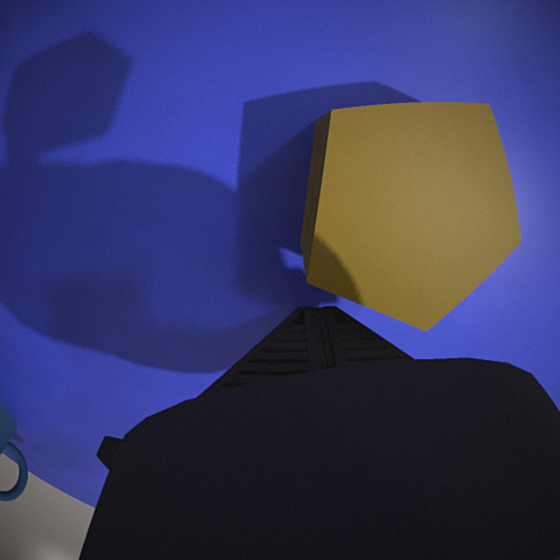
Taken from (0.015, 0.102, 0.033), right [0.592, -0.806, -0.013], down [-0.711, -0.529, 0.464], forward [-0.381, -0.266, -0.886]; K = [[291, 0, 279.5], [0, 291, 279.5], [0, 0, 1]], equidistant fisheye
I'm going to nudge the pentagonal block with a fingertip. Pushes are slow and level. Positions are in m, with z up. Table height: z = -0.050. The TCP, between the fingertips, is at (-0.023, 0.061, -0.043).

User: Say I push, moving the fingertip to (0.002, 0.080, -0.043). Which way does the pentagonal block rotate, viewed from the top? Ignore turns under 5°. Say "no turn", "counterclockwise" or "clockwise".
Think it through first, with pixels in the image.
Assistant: The push goes from (316, 322) to (323, 227).
In the image, it goes mostly up.
The center of mass is at (407, 205). Projected to the push's height, it's at (398, 199).
The push's line passes left of the center of mass.
Pushing up, left of the center of mass, turns it clockwise.
Answer: clockwise
